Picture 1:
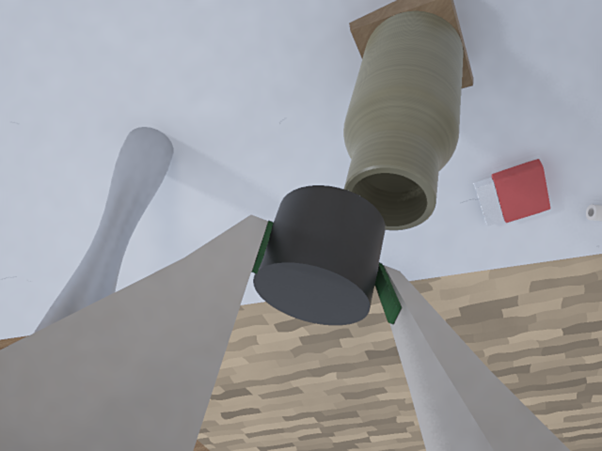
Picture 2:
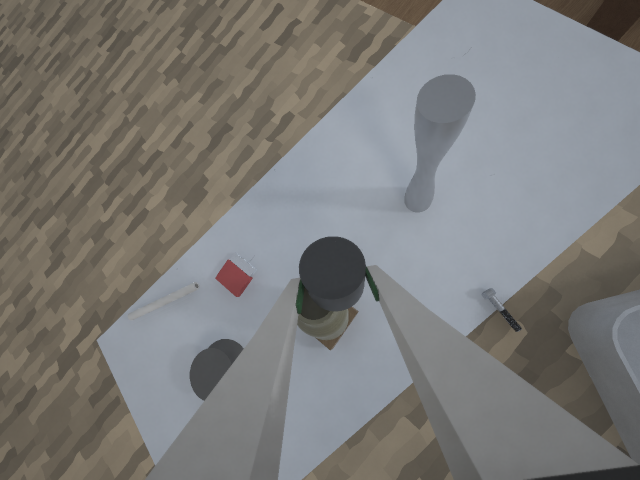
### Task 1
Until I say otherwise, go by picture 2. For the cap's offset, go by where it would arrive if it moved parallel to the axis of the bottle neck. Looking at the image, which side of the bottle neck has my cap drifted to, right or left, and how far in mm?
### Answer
Right, 14.4 mm
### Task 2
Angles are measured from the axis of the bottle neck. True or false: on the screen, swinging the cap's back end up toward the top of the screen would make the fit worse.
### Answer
True
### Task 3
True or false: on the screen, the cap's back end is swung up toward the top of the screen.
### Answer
True
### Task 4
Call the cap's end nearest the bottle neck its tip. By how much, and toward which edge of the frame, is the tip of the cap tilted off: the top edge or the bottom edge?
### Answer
4° toward the bottom edge
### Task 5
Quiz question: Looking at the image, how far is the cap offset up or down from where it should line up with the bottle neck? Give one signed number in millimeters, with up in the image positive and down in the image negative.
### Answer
+7.8 mm
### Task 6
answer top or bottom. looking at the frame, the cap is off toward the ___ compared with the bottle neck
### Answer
top
